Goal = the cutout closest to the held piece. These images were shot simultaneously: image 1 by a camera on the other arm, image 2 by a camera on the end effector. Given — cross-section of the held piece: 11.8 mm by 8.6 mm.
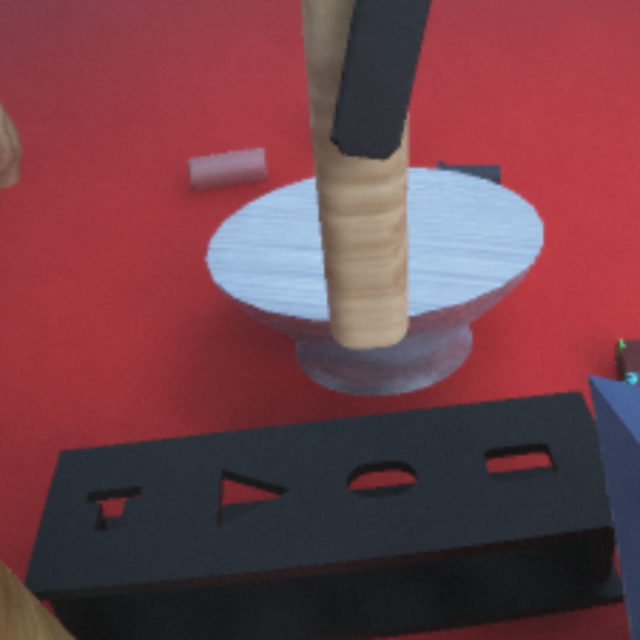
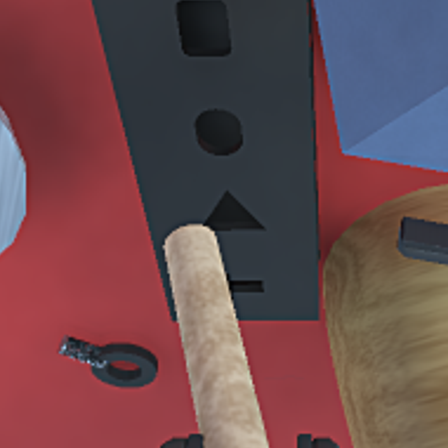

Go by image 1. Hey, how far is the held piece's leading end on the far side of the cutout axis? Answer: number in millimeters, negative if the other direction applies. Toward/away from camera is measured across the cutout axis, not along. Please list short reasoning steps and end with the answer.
Image 1: tip at (369, 326), cutout at (382, 478)
Image 2: tip at (191, 249), cutout at (218, 133)
Let g be the gap along the axis, d the offset away from image 1's camera, and s the offset to the right in image 1
s ≈ 0.5 mm
In image 1 it looks 23.1 mm out along the axis: 0.74 g + 0.67 d = 23.1
In image 2 it looks -2.0 mm across the axis (right is positive): -0.98 d - 0.19 s = -2.0
Solving: g = 29.5 mm, d = 1.9 mm
=> 1.9
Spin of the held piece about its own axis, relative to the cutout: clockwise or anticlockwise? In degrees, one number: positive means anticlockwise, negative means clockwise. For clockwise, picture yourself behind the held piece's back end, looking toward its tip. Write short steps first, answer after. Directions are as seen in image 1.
Across its tip, its midline runs from (330, 329) to (407, 323)
Matched to the cutout, that would run from (331, 330) to (407, 323)
So it's rolled about 2° clockwise
=> -2
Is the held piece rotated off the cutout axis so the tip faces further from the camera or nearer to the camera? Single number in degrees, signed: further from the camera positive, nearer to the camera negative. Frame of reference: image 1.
16
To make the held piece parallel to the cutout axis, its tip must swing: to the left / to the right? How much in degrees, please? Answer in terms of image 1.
1 degree right
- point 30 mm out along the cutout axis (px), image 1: (366, 330)
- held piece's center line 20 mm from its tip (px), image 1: (363, 227)
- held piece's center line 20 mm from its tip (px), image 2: (212, 346)
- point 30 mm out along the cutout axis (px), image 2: (202, 254)
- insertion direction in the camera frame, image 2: [0.00, -0.71, 0.70]
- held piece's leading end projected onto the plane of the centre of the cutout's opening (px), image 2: (208, 131)
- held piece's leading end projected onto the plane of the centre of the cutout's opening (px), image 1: (384, 471)
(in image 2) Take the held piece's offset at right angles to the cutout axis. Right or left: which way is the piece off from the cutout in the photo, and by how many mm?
Left, 2.0 mm
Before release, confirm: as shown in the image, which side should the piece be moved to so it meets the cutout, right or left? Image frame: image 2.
Right
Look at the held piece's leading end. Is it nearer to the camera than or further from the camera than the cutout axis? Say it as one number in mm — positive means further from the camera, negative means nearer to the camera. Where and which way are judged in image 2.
-0.1
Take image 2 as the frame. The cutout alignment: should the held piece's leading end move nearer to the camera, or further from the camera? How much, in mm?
0.1 mm further
